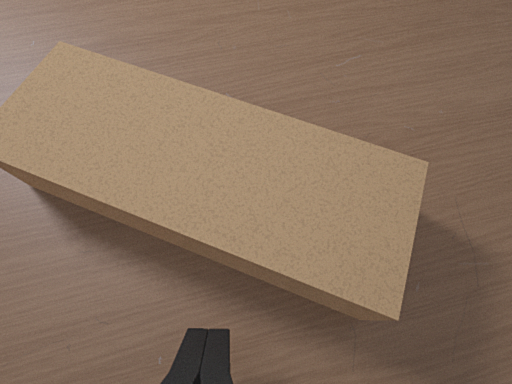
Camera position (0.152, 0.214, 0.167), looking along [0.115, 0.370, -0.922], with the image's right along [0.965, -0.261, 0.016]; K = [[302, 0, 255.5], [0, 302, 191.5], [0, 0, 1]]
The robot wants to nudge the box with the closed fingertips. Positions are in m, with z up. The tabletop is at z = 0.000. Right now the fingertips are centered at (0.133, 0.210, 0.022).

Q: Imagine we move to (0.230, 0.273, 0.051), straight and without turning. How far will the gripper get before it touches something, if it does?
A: About 0.030 m

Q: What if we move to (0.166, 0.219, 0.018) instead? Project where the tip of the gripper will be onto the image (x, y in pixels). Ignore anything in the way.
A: (276, 298)
